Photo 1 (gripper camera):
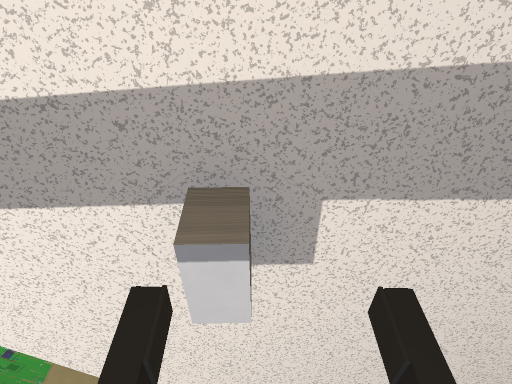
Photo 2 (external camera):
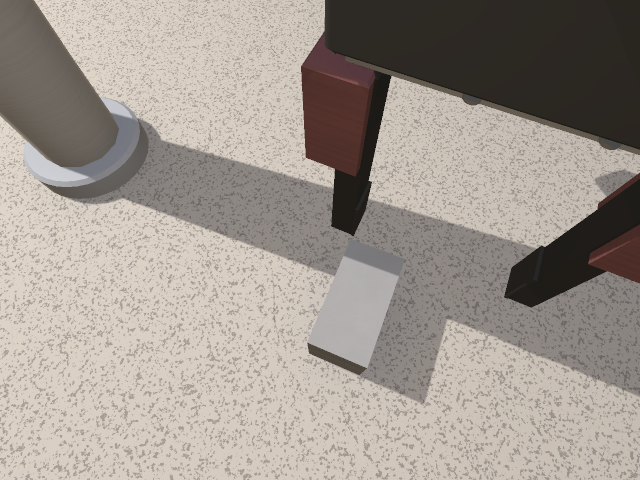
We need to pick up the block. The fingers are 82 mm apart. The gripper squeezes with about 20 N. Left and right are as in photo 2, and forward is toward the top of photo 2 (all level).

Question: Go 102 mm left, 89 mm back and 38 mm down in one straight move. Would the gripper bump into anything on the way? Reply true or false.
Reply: false
